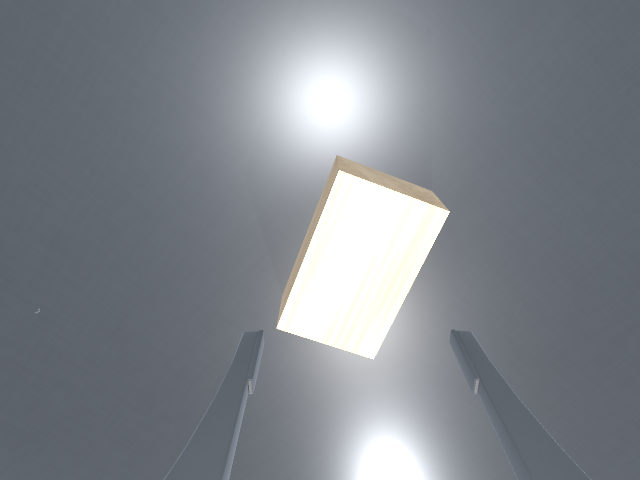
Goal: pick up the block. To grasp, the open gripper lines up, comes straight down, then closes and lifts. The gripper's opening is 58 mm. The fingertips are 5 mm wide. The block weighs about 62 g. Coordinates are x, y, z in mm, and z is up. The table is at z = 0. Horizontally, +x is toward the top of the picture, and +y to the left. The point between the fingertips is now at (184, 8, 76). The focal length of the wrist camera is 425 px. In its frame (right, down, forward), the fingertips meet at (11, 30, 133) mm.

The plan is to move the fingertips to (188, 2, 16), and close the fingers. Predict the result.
It's held firmly, and lifts cleanly.

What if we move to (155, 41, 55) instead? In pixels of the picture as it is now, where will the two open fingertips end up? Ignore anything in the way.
(191, 367) and (341, 367)

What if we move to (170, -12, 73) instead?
(329, 368) and (504, 368)

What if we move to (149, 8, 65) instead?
(272, 399) and (430, 399)

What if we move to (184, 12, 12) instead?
(273, 252) and (401, 252)
